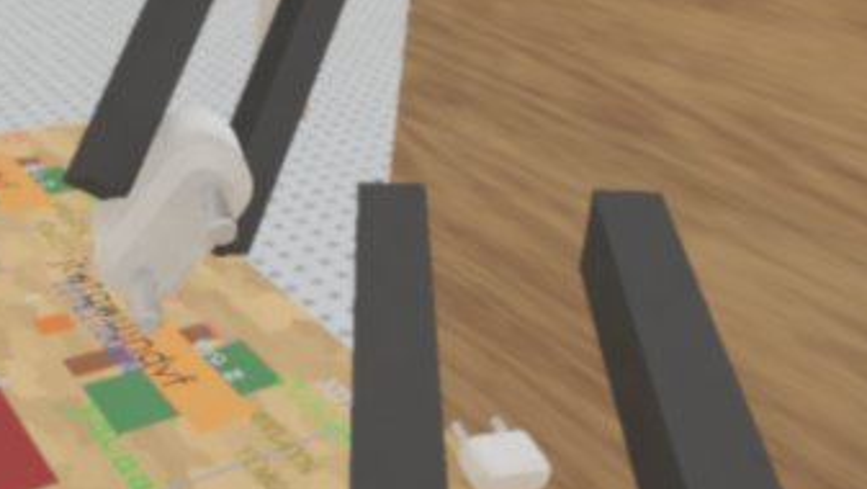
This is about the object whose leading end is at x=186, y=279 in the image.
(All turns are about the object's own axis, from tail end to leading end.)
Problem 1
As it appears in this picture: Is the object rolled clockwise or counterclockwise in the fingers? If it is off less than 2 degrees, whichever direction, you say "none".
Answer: clockwise
